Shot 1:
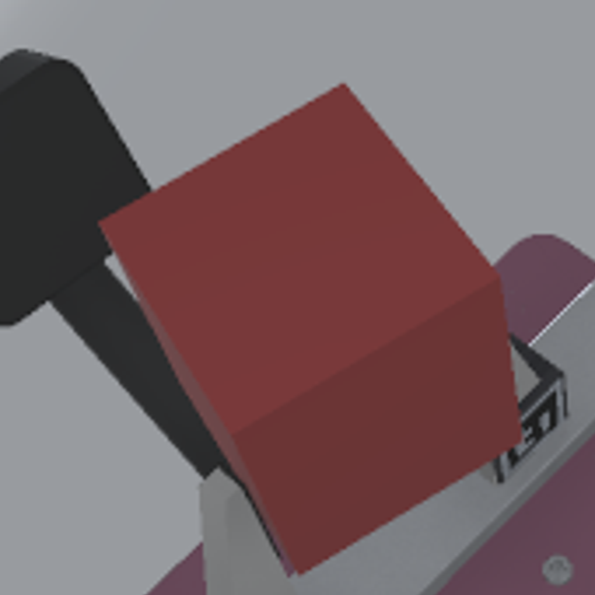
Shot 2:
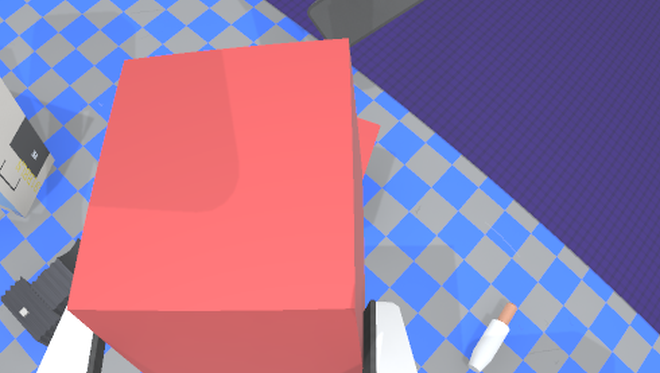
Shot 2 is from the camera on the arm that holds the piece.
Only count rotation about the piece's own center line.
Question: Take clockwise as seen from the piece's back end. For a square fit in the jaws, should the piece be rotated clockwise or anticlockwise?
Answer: clockwise
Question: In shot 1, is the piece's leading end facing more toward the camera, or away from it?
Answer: toward
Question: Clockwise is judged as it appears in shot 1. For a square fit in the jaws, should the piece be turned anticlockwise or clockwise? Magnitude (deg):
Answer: anticlockwise, 14 degrees
